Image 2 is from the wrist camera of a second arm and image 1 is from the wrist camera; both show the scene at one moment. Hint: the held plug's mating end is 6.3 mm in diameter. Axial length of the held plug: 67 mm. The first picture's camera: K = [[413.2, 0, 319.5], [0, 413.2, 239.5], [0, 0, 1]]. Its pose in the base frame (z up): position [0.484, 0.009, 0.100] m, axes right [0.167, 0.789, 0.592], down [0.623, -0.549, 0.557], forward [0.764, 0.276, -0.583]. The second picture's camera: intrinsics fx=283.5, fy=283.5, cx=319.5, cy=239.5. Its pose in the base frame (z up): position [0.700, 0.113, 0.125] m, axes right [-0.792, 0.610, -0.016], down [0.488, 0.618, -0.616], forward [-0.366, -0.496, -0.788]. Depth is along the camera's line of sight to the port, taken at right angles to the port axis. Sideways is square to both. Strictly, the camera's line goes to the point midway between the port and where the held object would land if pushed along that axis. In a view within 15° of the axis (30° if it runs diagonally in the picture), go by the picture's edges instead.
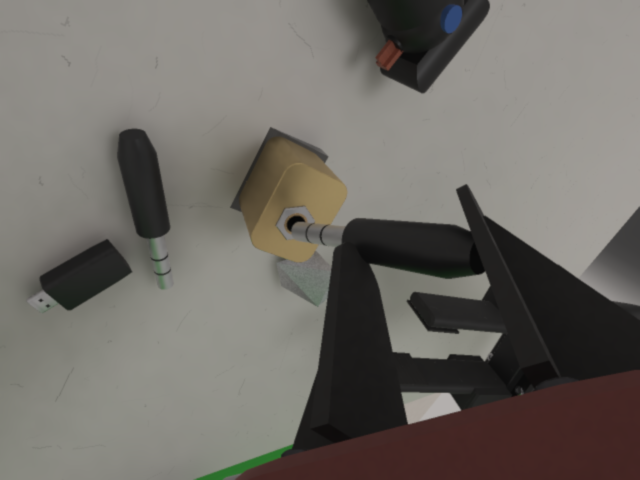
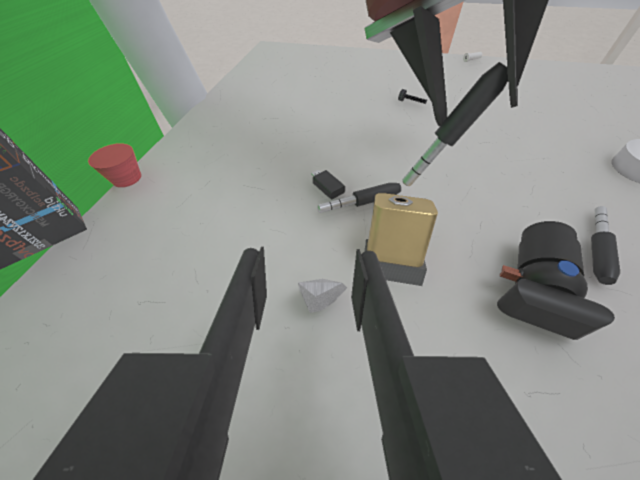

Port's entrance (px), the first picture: (296,224)
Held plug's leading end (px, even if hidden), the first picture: (297,231)
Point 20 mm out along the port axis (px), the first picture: (311,252)
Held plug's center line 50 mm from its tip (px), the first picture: (415,247)
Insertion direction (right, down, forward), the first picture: [-0.29, -0.47, 0.84]
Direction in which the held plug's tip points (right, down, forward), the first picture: [-0.59, -0.09, 0.80]
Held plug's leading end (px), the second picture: (405,183)
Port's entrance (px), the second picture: (400,199)
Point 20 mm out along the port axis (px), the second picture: (408,165)
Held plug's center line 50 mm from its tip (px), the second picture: (474,103)
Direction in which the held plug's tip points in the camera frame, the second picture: [-0.47, 0.64, 0.61]
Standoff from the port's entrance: 9.2 mm
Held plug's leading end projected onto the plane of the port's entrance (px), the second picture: (402,198)
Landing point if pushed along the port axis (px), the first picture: (291,219)
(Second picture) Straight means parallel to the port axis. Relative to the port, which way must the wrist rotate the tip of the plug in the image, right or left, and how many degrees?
Right, 27.5 degrees
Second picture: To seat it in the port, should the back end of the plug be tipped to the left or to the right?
left
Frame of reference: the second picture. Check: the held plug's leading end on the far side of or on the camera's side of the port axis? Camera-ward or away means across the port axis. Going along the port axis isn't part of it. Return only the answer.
Far side
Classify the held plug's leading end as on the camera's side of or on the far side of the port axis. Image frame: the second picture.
Far side
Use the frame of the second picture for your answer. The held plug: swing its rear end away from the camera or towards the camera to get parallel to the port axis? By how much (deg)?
Away, 5.7°
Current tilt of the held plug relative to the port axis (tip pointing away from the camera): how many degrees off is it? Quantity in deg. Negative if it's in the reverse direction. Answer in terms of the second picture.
5.7
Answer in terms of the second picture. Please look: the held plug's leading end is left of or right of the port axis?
Right
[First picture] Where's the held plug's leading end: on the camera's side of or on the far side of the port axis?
Camera's side
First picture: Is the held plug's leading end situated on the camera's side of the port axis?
Yes
